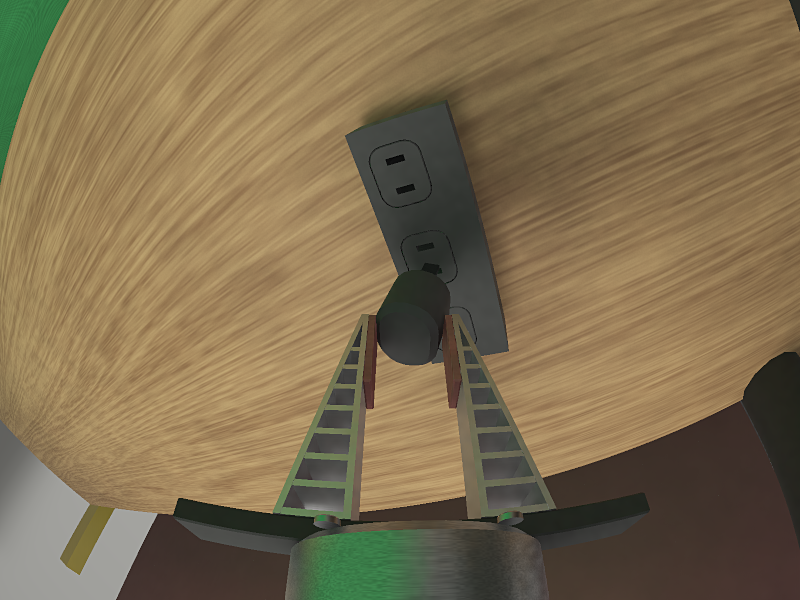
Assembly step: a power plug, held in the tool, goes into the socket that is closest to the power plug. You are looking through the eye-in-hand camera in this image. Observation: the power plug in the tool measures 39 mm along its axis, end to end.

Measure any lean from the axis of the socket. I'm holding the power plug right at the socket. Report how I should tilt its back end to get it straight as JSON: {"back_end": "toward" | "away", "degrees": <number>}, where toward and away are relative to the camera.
{"back_end": "toward", "degrees": 5}
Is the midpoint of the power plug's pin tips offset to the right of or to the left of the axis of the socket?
Right
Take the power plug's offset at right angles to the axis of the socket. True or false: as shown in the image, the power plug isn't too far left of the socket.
True
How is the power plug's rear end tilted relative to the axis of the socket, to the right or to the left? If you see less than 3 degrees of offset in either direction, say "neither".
Left
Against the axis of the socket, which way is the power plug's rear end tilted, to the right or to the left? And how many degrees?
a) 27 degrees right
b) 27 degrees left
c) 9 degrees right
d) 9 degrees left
d
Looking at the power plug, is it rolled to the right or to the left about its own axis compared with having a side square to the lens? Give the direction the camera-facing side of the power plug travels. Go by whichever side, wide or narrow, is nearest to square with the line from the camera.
Left
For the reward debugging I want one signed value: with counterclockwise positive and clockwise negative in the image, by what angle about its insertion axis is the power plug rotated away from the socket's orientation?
-19°
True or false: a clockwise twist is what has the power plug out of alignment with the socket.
True
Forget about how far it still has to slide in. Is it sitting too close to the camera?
No
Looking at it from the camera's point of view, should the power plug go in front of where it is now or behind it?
front
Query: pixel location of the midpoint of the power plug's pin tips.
(431, 277)
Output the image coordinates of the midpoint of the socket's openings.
(429, 259)
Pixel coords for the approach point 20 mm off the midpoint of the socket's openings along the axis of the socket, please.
(425, 283)
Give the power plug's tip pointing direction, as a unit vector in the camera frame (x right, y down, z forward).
[0.30, -0.59, 0.75]
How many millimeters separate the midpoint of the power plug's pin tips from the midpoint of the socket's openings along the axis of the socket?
8 mm
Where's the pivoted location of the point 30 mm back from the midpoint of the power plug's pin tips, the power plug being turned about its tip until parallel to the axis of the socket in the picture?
(425, 319)
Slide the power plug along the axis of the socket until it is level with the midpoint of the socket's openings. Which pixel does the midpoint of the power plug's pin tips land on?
(433, 268)
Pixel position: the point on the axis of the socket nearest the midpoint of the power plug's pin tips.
(428, 268)
